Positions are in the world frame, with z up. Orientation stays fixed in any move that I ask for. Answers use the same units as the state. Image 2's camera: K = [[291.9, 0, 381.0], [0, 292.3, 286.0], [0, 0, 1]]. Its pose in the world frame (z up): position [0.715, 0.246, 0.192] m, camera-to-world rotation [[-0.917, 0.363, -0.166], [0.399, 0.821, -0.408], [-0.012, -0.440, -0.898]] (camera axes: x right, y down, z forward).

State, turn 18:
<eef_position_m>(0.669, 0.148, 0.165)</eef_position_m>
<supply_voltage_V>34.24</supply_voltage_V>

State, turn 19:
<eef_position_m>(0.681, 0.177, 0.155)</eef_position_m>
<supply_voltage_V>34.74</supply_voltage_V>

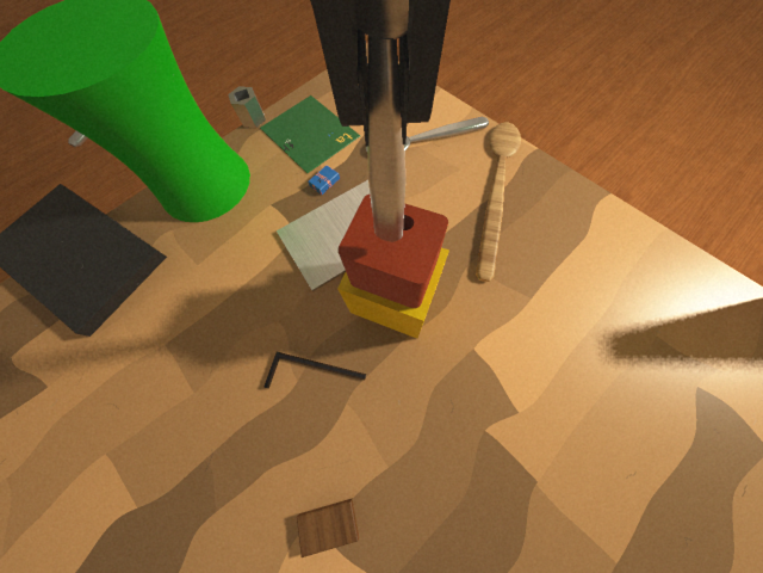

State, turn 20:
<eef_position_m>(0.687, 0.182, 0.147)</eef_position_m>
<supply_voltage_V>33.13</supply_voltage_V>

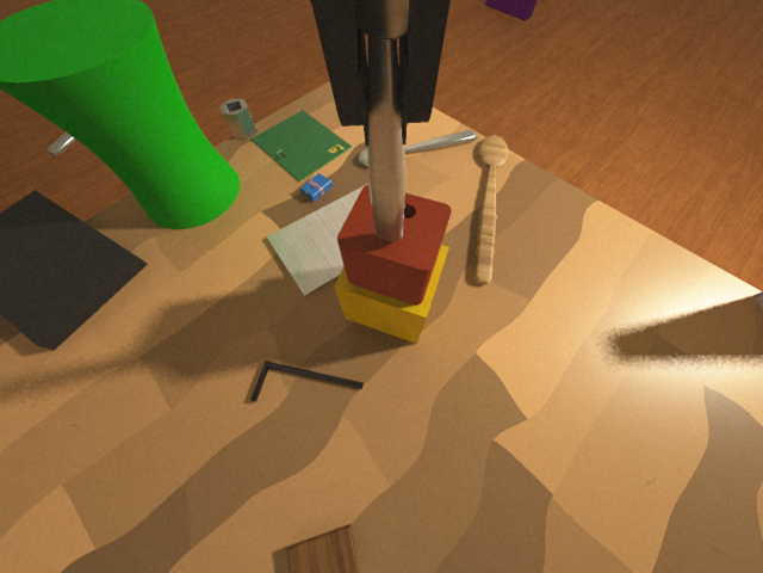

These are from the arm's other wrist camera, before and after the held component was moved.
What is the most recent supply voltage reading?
33.13 V
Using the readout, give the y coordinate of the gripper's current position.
0.182
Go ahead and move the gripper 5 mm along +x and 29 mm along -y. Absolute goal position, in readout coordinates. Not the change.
(0.692, 0.153, 0.147)
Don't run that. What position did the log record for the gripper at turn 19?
(0.681, 0.177, 0.155)
